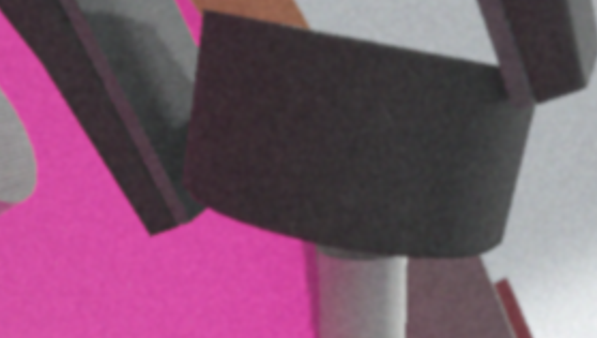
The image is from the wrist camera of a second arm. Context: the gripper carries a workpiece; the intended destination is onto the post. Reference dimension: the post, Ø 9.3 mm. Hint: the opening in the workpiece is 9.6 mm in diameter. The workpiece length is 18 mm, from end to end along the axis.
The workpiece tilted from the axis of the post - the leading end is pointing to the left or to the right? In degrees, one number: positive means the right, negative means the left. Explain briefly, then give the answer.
Leading end at (343, 212)
10 mm back along its center line: (360, 120)
If it were straight, that would be at (343, 119)
The difference has a component of 17.1 px to the right
At about 9.41 px/mm, that's 17.1 / 9.41 = 1.8 mm
Its tail end leans asin(1.8 / 10) = 10° that way, so its leading end points to the left
Final answer: -10
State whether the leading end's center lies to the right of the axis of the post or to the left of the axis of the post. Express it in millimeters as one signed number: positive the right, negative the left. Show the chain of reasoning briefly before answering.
Leading end at (343, 212), post at (362, 249)
Gap along the axis ≈ 3.2 mm
Pushed straight on, it lands at (344, 240)
Its miss has a component of 18.5 px to the left
Scale that way ≈ 9.17 px/mm
Offset = 18.5 / 9.17 = 2.0 mm
Final answer: -2.0
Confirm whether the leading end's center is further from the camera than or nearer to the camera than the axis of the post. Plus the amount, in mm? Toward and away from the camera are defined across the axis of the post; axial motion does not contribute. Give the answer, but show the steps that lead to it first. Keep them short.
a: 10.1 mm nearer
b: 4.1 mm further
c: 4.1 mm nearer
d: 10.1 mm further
Leading end at (343, 212), post at (362, 249)
Gap along the axis ≈ 3.2 mm
Pushed straight on, it lands at (344, 240)
Its miss has a component of 8.9 px further from the camera
Scale that way ≈ 2.19 px/mm
Offset = 8.9 / 2.19 = 4.1 mm
Final answer: b
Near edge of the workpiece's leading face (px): (342, 251)
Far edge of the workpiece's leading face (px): (345, 185)
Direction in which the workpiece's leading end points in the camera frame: [-0.18, 0.93, 0.32]
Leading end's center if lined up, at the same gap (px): (362, 220)
